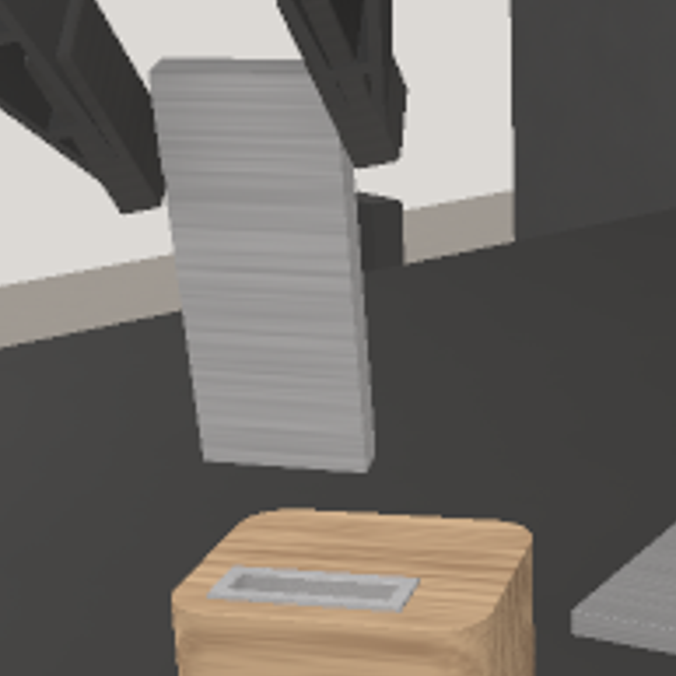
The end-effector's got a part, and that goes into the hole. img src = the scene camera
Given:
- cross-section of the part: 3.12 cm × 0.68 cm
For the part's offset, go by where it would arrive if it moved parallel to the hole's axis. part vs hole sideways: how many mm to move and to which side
2.9 mm, right
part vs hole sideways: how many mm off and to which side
2.9 mm, left
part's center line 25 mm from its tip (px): (276, 336)
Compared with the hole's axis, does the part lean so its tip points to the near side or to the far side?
far side
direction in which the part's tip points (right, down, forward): [0.07, 0.81, 0.59]
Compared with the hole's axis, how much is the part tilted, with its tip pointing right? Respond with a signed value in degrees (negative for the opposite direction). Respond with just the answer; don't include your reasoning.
+1.9
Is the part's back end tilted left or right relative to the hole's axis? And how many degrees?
1.9° left
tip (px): (289, 458)
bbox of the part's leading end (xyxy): [203, 442, 375, 473]
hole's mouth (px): (313, 585)
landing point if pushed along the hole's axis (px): (299, 600)
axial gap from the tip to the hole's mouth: 28.6 mm
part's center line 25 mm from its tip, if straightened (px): (280, 325)
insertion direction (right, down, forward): [0.05, 0.92, 0.40]
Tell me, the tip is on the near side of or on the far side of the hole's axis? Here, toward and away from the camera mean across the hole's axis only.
near side
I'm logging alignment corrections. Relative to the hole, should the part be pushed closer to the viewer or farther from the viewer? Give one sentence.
It should be pushed farther from the viewer.
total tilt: 12.4°
